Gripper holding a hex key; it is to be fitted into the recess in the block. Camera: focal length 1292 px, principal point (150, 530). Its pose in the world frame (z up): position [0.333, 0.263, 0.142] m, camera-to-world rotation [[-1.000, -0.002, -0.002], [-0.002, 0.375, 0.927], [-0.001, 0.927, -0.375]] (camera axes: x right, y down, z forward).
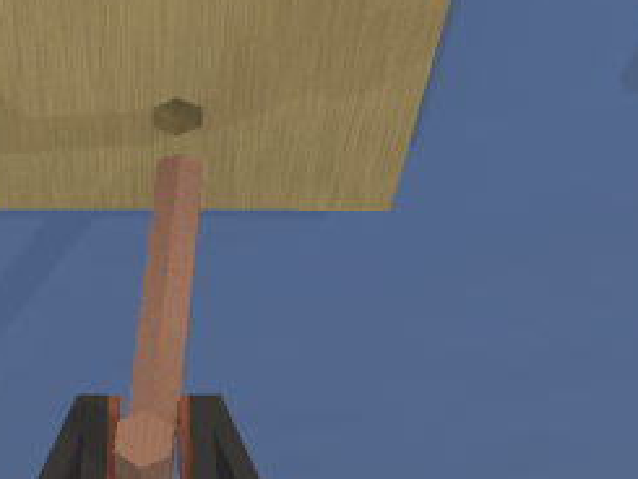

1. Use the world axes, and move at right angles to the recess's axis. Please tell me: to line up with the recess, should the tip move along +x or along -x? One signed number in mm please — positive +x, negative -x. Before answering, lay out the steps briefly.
Move right ≈ -0.4 mm, along [-1.00, -0.03, 0.00]
Move farther from the camera ≈ -1.9 mm, along [-0.03, 1.00, 0.00]
x: -0.4 × -1.0 + -1.9 × -0.03 = 0.5 mm
Final answer: 0.5

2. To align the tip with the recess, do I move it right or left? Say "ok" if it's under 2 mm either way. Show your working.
Tip at (179, 168), recess at (176, 117)
Gap along the axis ≈ 7.9 mm
Pushed straight in, it lands at (179, 125)
Its miss has a component of 2.6 px right
Scale that way ≈ 6.6 px/mm
Offset = 2.6 / 6.6 = 0.4 mm
Final answer: ok

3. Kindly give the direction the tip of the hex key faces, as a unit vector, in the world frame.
[-0.10, 0.00, -1.00]

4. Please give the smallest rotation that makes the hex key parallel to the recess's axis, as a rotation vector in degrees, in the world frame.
[0, -5, 0]

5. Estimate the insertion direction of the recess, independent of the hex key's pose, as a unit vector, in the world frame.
[0.00, 0.00, -1.00]

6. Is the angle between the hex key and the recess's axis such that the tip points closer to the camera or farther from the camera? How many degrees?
0°

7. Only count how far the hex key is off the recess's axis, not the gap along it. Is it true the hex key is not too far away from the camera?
No
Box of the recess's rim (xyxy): [152, 99, 202, 135]
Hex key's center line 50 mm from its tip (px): (147, 469)
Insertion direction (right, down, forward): [0.00, -0.93, 0.37]
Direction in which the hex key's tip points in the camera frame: [0.10, -0.92, 0.37]
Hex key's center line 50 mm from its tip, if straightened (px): (182, 471)
